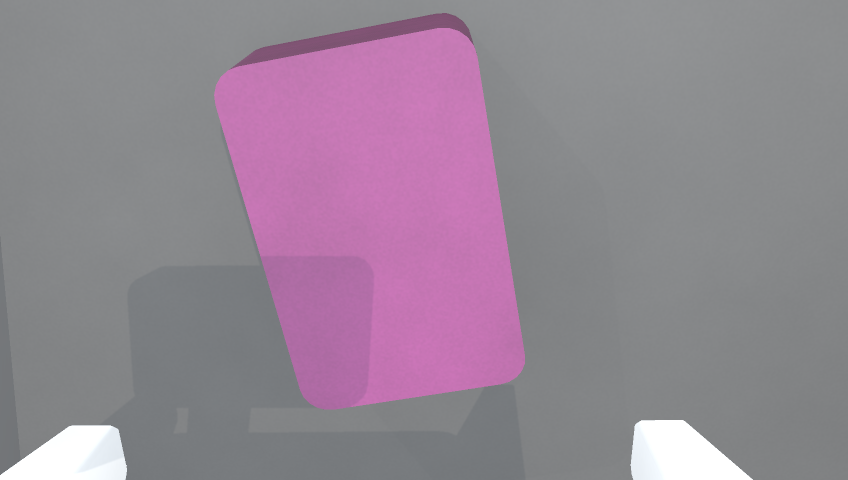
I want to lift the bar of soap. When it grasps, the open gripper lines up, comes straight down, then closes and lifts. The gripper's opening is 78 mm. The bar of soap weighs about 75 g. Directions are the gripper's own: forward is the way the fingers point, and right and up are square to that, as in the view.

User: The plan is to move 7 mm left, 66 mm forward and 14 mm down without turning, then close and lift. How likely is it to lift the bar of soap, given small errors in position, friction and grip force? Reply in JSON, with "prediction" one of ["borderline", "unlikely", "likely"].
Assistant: {"prediction": "likely"}
